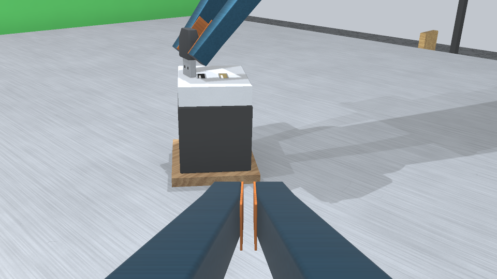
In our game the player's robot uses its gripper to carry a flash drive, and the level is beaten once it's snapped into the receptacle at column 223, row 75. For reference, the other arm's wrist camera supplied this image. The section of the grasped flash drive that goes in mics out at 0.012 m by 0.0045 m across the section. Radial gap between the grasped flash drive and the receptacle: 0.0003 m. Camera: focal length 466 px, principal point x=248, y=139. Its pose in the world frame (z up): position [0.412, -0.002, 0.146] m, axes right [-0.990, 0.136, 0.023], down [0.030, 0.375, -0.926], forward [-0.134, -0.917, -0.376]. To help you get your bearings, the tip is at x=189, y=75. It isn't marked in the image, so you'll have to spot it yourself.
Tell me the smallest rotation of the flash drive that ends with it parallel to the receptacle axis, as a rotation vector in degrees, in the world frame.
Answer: [-1, 1, 0]
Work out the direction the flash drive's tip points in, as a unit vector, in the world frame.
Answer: [0.01, 0.02, -1.00]
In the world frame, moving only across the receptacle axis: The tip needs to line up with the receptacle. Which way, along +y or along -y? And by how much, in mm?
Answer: Can't tell exactly from this view: probably between 3 mm -y and 8 mm +y. A closer look or another angle would help.
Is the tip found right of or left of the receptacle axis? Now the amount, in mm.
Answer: Left, 23 mm
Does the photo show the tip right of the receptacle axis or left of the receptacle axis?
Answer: Left
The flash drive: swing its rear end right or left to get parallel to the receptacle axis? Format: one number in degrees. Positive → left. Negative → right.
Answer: 1
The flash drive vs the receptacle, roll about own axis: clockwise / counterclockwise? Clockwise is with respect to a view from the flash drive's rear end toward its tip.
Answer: Counterclockwise
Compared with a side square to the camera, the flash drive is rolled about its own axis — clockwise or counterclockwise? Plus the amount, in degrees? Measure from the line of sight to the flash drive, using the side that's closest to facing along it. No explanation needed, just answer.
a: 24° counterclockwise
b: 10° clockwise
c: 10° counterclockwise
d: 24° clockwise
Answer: a
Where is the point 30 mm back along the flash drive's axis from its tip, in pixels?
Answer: x=188, y=30
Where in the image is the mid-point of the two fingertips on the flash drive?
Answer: x=188, y=55
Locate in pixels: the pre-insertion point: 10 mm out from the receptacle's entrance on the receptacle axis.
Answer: x=223, y=61
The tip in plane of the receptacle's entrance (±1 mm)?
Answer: Yes
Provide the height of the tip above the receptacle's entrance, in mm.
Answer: 0 mm
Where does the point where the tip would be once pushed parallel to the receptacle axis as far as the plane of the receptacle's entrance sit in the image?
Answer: x=189, y=75
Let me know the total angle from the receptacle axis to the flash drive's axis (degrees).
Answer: 1°
